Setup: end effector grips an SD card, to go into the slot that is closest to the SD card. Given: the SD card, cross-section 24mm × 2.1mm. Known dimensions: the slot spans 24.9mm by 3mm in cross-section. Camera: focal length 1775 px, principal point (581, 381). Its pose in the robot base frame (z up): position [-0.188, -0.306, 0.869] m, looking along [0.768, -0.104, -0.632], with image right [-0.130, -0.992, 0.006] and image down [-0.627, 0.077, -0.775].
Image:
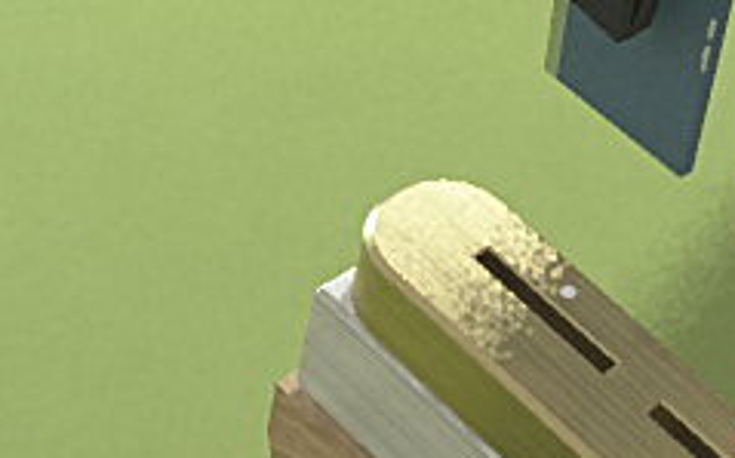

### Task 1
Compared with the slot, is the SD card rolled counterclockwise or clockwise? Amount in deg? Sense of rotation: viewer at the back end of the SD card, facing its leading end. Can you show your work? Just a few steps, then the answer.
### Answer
Across its leading end, its midline runs from (549, 67) to (685, 176)
Matched to the slot, that would run from (543, 71) to (692, 172)
So it's rolled about 5° clockwise
=> 5° clockwise
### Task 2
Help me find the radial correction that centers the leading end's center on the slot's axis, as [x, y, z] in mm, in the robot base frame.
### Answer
[0.2, 0.3, 0.1]
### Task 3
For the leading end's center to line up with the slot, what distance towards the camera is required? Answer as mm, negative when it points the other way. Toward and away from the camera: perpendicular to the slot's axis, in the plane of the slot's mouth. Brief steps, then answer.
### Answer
Leading end at (616, 120), slot at (545, 308)
Gap along the axis ≈ 36.0 mm
Pushed straight in, it lands at (547, 310)
Its miss has a component of 0.7 px closer to the camera
Scale that way ≈ 5.45 px/mm
Offset = 0.7 / 5.45 = 0.1 mm
=> -0.1
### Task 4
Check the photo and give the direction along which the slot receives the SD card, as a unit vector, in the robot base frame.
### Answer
[0.24, 0.21, -0.95]
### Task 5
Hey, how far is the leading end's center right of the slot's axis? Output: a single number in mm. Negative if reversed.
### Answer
0.3
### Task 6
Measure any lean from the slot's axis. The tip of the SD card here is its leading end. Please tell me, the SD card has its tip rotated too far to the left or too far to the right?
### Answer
Too far to the right.
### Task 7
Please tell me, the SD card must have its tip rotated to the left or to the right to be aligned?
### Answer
To the left.
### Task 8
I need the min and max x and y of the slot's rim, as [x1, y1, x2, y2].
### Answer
[474, 247, 618, 372]
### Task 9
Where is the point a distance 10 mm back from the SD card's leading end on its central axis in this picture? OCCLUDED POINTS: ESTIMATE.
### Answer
(628, 54)
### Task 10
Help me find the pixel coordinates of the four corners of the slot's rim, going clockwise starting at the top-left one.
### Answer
(474, 256), (489, 247), (618, 362), (603, 372)
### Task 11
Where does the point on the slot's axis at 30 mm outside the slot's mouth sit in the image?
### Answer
(601, 154)
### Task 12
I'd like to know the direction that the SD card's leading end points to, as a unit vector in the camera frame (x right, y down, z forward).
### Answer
[-0.13, 0.66, 0.74]
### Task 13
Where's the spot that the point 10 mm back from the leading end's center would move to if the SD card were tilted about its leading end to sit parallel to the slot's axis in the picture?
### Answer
(638, 59)
